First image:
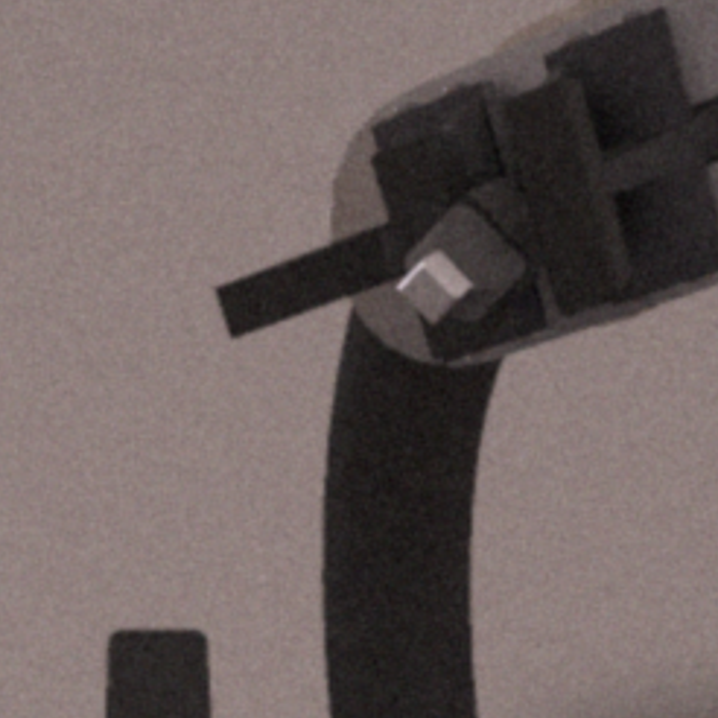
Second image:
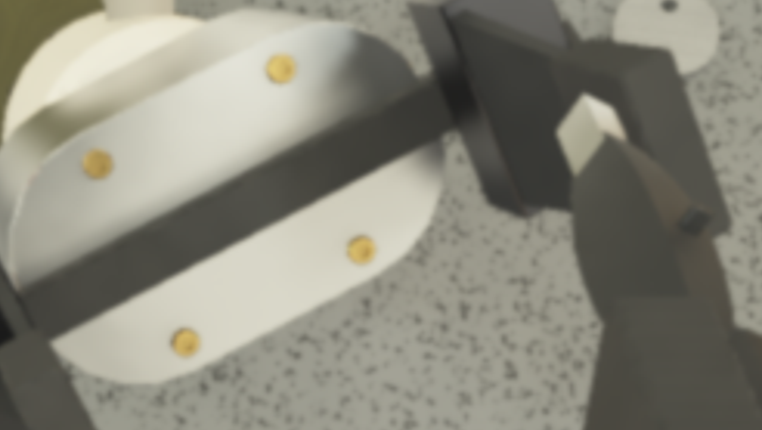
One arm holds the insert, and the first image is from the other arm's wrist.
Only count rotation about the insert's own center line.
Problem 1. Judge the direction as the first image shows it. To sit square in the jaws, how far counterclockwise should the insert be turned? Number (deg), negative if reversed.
-27

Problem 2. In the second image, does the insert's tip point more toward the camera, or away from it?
away

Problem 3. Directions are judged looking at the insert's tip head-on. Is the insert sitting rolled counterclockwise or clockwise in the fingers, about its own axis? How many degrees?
27° counterclockwise
